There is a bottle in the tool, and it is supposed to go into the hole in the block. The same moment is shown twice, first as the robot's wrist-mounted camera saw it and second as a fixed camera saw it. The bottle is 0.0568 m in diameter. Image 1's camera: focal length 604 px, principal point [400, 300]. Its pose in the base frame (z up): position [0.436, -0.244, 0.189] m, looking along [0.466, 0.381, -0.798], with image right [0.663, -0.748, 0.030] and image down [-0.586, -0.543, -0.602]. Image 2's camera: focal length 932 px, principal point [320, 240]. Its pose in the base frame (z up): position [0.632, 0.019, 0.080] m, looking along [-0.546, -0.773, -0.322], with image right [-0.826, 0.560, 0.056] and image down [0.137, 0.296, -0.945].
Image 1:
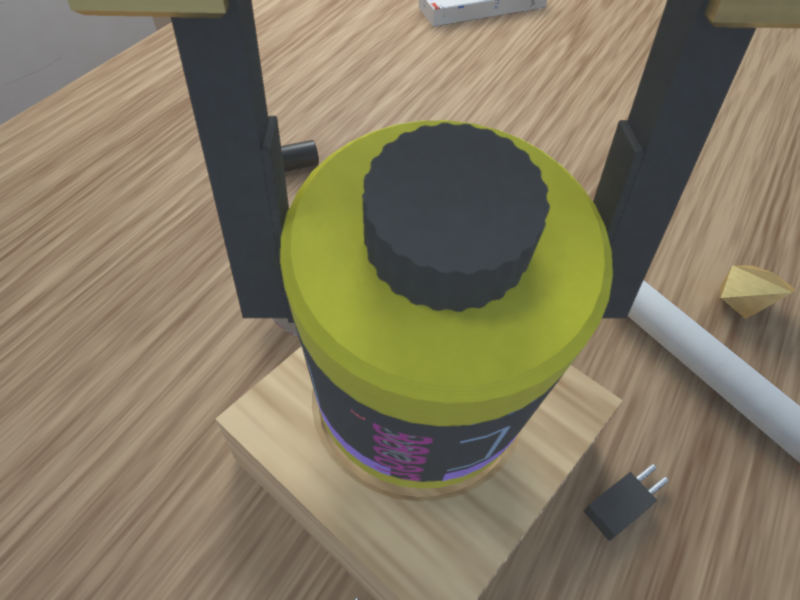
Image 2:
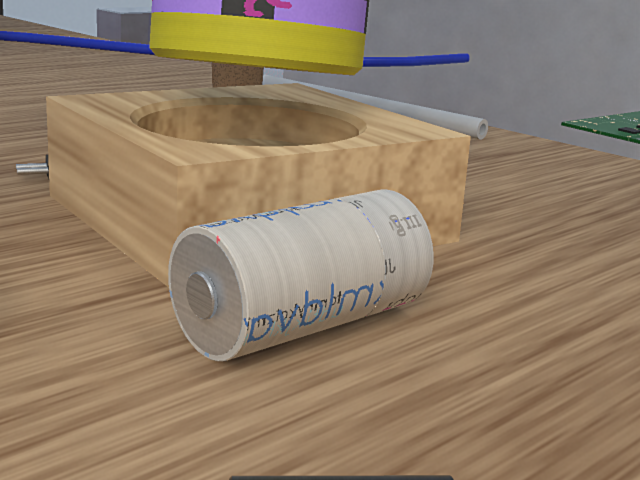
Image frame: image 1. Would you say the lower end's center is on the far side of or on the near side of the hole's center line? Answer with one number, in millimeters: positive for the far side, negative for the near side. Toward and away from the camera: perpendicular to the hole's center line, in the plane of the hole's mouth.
-3.8
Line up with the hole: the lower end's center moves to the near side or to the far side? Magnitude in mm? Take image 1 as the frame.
Far side, 3.8 mm
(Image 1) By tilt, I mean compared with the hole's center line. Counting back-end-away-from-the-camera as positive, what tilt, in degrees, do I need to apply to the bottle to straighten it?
9 degrees
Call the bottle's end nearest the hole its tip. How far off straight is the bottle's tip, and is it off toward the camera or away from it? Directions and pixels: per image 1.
9°, away from the camera
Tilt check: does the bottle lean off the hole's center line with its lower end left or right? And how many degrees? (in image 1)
Left, 1°
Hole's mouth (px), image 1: [418, 395]
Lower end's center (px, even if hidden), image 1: [421, 383]
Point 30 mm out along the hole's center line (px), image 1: [425, 339]
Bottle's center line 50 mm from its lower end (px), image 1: [436, 299]
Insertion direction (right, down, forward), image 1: [-0.03, 0.60, 0.80]
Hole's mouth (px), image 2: [249, 119]
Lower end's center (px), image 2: [256, 66]
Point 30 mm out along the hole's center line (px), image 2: [253, 4]
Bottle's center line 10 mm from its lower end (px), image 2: [259, 28]
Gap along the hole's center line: 13.7 mm
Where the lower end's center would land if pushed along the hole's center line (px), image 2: [254, 116]
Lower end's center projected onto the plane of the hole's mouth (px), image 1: [418, 406]
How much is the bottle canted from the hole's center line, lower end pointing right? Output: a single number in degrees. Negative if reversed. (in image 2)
-3
